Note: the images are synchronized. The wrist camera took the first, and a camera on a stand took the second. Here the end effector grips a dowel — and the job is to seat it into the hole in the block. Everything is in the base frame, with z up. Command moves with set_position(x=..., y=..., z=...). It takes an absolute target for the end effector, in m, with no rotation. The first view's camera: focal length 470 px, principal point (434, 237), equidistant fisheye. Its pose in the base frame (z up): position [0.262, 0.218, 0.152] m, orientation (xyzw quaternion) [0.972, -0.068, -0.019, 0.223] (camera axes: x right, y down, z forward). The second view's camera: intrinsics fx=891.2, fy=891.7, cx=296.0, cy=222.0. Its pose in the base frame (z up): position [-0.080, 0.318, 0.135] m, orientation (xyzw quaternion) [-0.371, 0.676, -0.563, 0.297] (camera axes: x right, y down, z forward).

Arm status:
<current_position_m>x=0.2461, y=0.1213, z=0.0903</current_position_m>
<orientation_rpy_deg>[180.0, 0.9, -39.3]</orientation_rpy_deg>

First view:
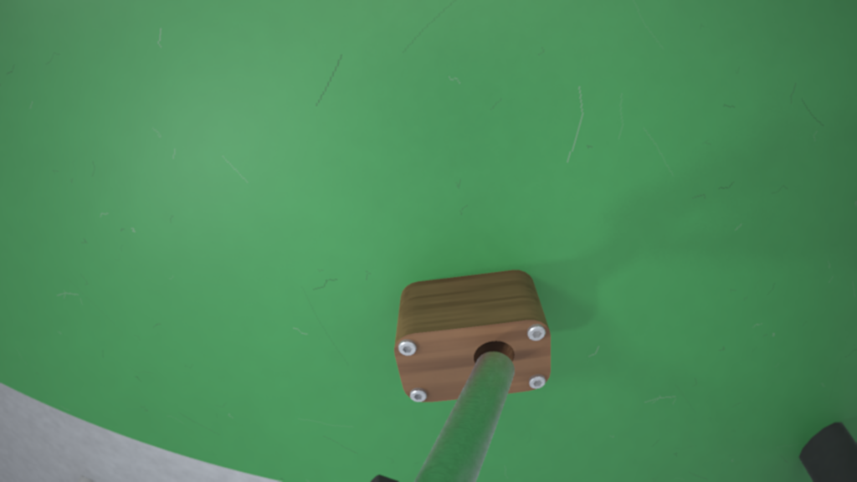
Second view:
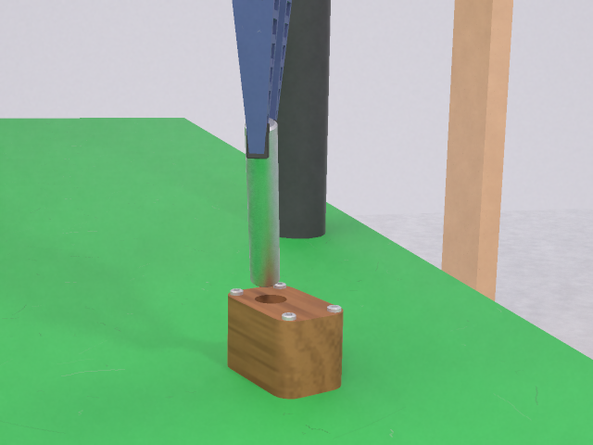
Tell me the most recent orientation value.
[180.0, 0.9, -39.3]
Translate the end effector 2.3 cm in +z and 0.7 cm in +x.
set_position(x=0.2531, y=0.1213, z=0.1133)
